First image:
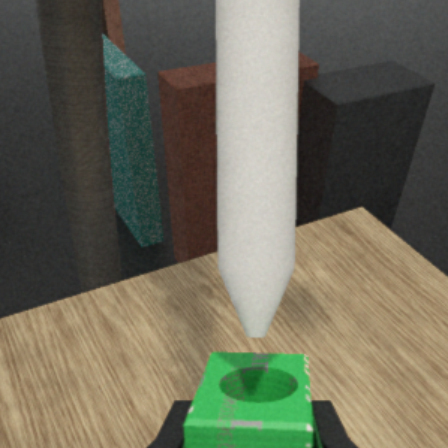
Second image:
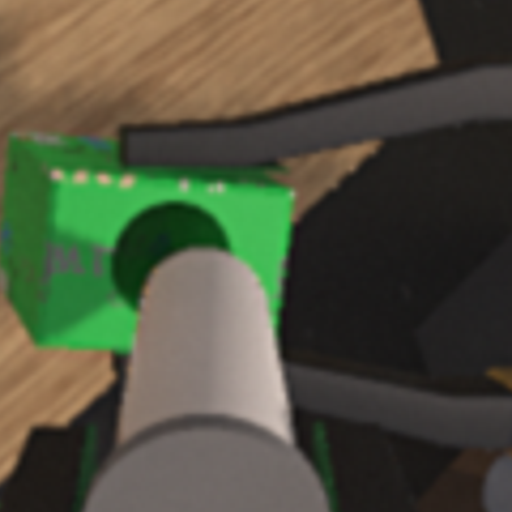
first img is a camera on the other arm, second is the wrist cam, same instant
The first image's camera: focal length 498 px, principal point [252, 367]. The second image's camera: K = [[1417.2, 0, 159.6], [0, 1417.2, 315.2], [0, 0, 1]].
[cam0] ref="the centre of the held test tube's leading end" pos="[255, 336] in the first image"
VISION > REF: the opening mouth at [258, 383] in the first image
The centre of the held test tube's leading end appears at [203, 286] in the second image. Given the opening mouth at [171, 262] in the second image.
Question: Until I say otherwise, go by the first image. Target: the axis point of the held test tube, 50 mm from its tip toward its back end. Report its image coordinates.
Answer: [256, 173]

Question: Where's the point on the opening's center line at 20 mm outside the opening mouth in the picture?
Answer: [258, 328]

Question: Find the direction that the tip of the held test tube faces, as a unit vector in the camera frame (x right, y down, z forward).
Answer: [0.00, 0.99, 0.17]

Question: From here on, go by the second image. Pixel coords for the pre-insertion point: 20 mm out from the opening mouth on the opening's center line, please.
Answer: [196, 284]

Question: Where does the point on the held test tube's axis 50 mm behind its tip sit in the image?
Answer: [203, 351]

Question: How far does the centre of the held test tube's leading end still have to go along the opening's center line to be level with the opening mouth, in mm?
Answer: 18 mm

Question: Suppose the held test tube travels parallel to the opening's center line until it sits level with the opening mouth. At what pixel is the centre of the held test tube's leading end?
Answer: [180, 266]

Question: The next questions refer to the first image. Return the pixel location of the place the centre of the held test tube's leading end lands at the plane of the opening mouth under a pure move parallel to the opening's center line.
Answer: [256, 386]

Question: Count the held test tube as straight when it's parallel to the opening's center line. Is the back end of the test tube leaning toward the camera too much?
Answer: No

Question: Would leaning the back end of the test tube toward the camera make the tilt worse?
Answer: No

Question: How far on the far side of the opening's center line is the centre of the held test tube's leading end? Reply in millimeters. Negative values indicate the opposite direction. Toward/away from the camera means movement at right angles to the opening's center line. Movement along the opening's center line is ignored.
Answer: -2

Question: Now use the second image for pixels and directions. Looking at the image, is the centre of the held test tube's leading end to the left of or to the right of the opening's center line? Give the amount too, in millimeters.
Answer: right, 2 mm
